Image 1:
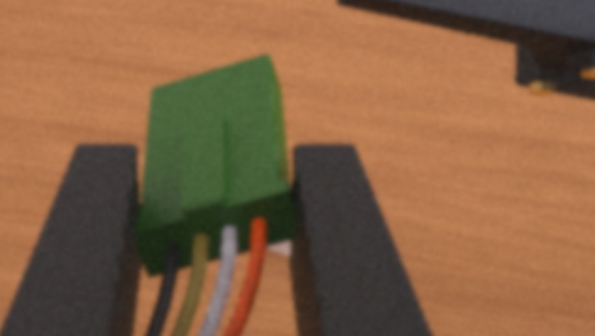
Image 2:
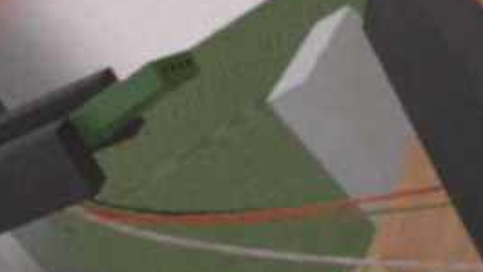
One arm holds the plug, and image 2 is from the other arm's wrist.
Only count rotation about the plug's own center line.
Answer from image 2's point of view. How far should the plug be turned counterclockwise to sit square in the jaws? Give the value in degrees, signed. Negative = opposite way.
18.8
